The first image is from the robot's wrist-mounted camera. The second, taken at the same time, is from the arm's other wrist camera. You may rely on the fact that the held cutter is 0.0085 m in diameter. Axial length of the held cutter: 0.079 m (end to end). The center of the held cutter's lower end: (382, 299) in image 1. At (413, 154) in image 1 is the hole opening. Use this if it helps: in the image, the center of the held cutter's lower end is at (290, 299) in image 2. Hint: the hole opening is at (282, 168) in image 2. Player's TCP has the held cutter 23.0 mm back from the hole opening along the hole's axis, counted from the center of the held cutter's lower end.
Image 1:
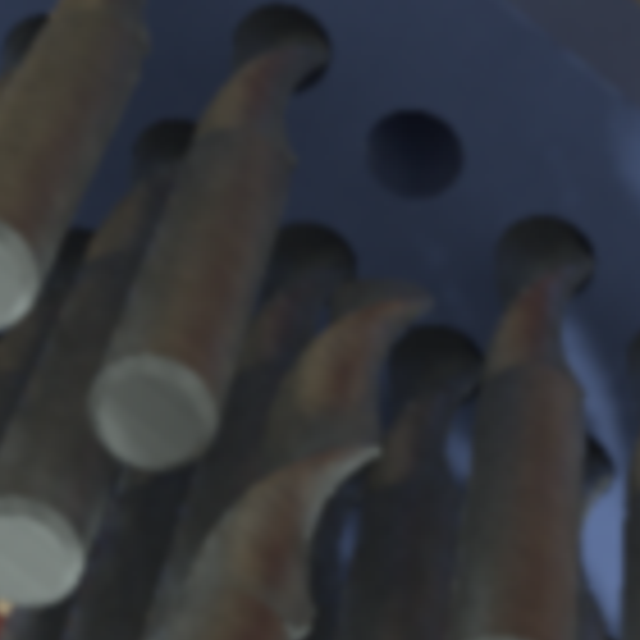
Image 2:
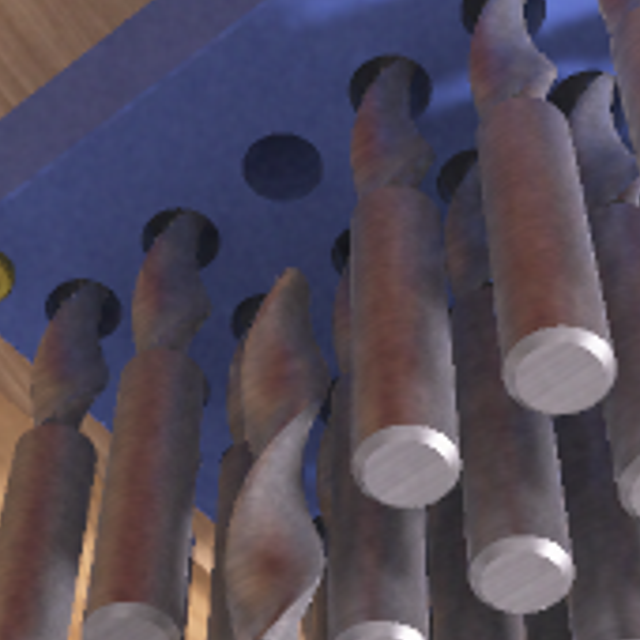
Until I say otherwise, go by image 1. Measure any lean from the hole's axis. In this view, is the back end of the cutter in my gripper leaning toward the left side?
Yes

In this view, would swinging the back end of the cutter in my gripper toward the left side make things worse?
Yes

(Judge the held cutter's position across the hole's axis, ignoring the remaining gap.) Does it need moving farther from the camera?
No.

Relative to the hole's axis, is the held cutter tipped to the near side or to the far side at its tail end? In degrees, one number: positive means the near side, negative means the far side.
-1

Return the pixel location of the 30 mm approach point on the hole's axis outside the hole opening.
(376, 328)

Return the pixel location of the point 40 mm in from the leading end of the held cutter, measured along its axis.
(248, 602)

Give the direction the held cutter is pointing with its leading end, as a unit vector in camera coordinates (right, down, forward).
[0.30, -0.29, 0.91]

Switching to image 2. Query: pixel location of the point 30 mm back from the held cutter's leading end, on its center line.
(276, 539)

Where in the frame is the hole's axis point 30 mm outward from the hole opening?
(274, 338)

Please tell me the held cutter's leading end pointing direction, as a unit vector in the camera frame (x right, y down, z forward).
[0.05, -0.60, 0.80]

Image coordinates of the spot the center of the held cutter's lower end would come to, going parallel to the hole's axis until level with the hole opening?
(295, 172)

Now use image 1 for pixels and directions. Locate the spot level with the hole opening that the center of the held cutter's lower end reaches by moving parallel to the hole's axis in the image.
(410, 169)

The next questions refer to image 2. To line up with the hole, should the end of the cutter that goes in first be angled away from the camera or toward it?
away

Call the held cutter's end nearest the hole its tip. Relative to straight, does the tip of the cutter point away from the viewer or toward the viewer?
toward
